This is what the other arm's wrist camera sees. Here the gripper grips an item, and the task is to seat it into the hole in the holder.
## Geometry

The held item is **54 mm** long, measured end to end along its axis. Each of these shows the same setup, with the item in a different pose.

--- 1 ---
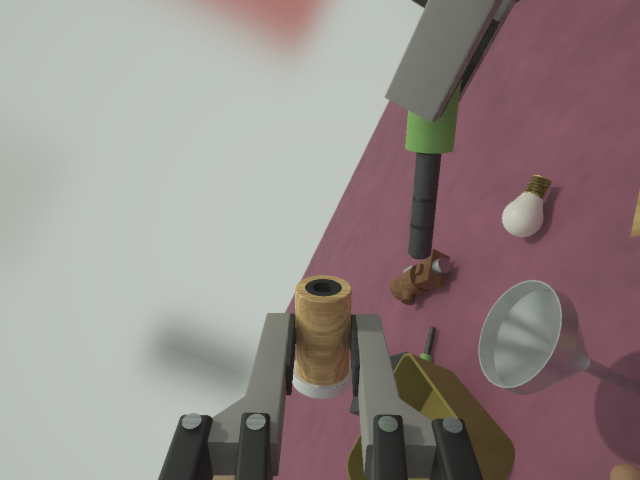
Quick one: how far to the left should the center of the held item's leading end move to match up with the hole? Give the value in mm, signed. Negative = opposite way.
+27.8

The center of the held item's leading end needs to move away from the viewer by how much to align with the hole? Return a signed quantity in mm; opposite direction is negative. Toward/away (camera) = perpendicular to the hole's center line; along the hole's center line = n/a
+10.1

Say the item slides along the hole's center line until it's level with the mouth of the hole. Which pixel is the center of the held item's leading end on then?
x=414, y=309

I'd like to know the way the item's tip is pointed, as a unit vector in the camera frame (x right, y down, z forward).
[-0.01, 0.93, 0.37]

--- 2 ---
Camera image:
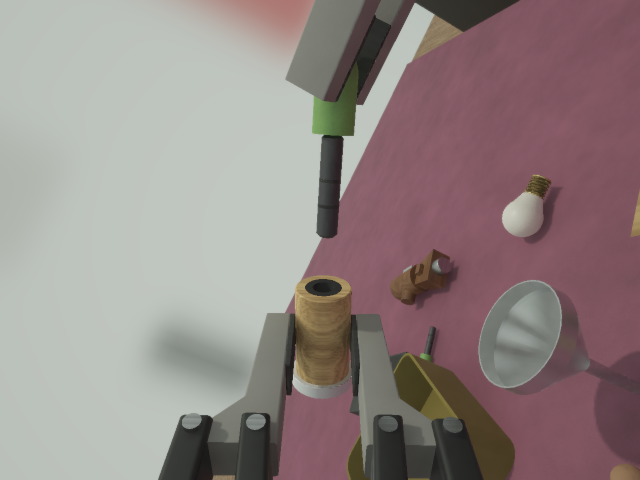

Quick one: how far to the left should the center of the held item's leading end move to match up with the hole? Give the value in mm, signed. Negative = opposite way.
+0.8

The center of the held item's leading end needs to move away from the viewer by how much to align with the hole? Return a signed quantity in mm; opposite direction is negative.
+1.4

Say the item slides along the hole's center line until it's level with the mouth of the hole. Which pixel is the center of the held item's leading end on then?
x=325, y=289

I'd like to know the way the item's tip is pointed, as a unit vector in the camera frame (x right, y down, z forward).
[-0.06, 0.96, 0.26]
